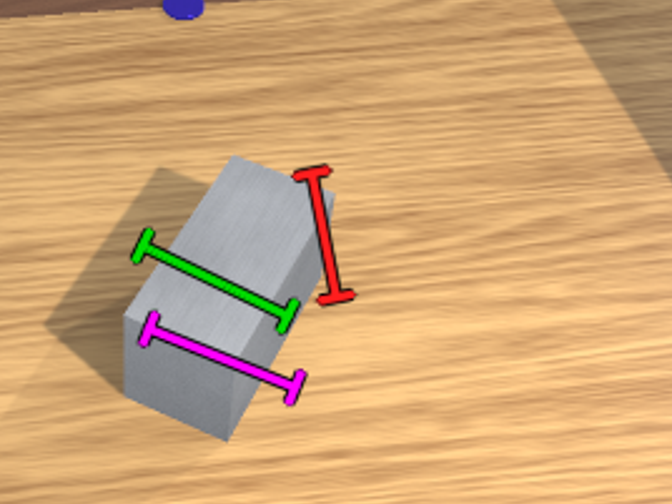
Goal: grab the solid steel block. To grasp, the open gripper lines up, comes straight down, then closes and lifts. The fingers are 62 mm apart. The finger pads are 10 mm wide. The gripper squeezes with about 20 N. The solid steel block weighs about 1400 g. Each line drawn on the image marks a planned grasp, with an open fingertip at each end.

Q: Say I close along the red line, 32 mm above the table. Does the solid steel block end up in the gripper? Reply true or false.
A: false
